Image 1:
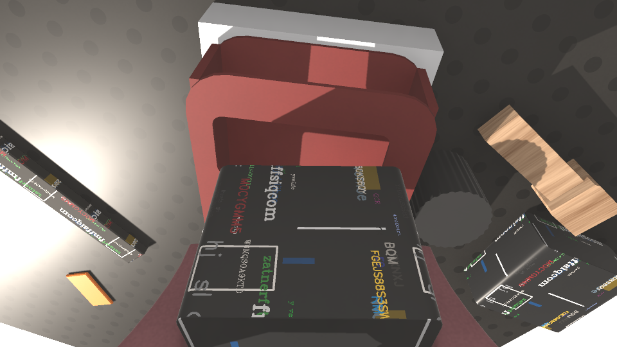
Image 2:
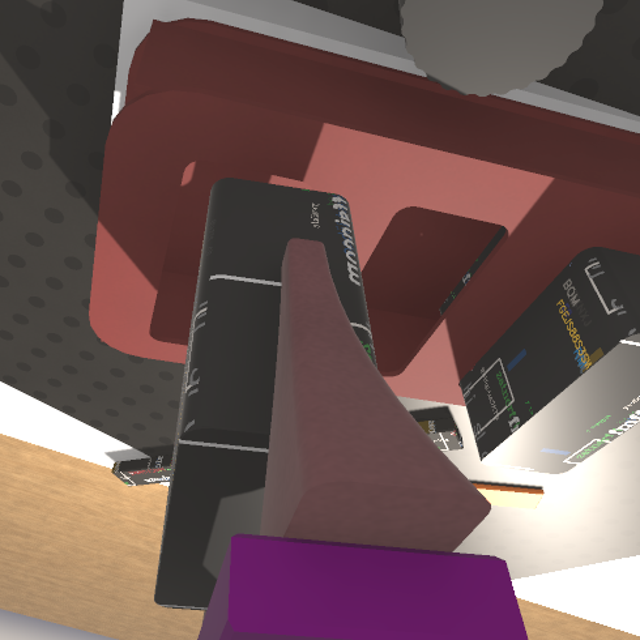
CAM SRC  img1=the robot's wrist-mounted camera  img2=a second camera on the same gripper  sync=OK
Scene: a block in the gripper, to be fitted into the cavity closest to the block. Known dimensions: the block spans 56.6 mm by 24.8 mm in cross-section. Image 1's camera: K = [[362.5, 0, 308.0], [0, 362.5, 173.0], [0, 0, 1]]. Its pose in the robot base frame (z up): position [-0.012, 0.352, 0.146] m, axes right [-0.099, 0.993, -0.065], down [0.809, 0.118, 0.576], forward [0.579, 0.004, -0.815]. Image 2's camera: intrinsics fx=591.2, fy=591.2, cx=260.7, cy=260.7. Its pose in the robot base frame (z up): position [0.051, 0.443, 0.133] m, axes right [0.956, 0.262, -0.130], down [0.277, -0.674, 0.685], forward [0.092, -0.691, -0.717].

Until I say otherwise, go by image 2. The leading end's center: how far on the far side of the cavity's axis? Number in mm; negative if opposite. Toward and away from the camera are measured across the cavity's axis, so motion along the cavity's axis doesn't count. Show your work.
Image 2: leading end at [256, 298], cavity at [221, 272]
Image 1: leading end at [310, 193], cavity at [299, 156]
Let g be the gap along the axis, d the offset away from image 2's camera, and s the offset to the right in image 2
s ≈ 7.5 mm
In image 2 it looks 4.9 mm out along the axis: 0.73 g + 0.68 d - 0.03 s = 4.9
In image 1 it looks 5.4 mm across the axis (right is positive): -0.97 d + 0.25 s = 5.4
Solving: g = 10.4 mm, d = -3.6 mm
=> -3.6

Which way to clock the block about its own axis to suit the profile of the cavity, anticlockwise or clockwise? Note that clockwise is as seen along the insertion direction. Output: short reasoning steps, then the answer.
Across its leading end, its midline runs from [195, 290] to [315, 306]
Matched to the cavity, that would run from [196, 287] to [314, 310]
So it's rolled about 5° anticlockwise
=> clockwise

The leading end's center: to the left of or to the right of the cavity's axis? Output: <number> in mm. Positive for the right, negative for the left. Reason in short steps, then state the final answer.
Leading end at [256, 298], cavity at [221, 272]
Gap along the axis ≈ 10.4 mm
Pushed straight in, it lands at [256, 262]
Its miss has a component of 34.6 px to the right
Scale that way ≈ 4.59 px/mm
Offset = 34.6 / 4.59 = 7.5 mm
=> 7.5

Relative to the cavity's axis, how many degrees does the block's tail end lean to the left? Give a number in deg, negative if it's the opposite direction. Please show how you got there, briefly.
Leading end at [256, 298]
30 mm back along its center line: [253, 428]
If it were straight, that would be at [255, 434]
The difference has a component of 2.3 px to the left
At about 5.99 px/mm, that's 2.3 / 5.99 = 0.4 mm
Its tail end leans asin(0.4 / 30) = 1° that way, so its leading end points to the right
=> 1

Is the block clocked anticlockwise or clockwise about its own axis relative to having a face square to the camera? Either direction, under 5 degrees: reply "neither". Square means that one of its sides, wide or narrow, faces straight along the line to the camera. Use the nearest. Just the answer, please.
clockwise

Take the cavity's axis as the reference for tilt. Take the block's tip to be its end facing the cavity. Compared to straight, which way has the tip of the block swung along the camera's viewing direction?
Away from the camera
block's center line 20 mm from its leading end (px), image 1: [309, 242]
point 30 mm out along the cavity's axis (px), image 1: [288, 226]
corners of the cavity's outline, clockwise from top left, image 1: [211, 115], [392, 136], [375, 192], [217, 173]
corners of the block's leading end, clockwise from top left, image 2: [213, 174], [354, 196], [287, 388], [183, 376]
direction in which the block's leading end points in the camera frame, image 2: [0.01, -0.67, 0.75]
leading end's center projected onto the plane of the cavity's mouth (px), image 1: [312, 172]

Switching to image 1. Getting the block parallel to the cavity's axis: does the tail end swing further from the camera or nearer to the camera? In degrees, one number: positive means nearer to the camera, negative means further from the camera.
-2

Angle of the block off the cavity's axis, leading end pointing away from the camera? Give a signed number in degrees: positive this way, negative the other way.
2
